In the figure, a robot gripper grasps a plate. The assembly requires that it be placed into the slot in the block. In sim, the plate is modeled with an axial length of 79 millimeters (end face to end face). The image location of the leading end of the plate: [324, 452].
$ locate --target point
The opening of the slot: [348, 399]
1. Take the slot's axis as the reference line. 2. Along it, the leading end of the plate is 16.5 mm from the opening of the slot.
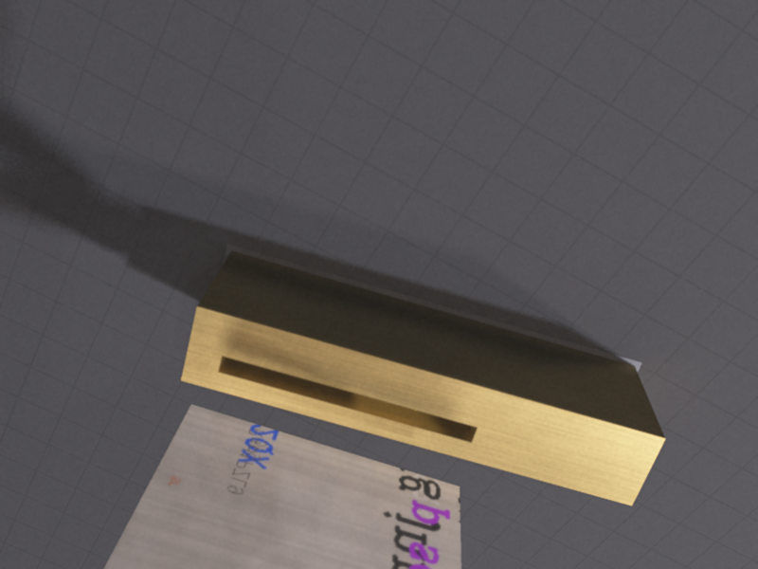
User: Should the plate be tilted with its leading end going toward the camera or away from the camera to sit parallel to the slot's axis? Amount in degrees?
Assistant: toward, 1°
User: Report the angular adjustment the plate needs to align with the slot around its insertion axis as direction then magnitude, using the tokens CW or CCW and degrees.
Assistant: CCW 2
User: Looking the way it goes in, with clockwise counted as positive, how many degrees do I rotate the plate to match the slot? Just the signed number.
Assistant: -2
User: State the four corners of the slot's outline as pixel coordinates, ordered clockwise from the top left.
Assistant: [221, 355], [477, 427], [471, 442], [218, 372]
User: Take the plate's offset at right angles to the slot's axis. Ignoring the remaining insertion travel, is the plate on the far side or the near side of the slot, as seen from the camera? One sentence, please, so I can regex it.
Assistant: It is on the far side.
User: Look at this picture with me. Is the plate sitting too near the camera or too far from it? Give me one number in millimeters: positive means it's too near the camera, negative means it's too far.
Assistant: -5.3 mm
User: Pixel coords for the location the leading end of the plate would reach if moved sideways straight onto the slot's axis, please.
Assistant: [341, 436]
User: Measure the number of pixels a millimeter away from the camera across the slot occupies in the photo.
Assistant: 3.4
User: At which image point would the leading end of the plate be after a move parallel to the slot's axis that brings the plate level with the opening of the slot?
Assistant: [332, 414]
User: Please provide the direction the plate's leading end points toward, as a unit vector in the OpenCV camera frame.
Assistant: [0.07, -0.38, 0.92]
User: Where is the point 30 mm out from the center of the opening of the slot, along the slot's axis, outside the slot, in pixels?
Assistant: [334, 471]
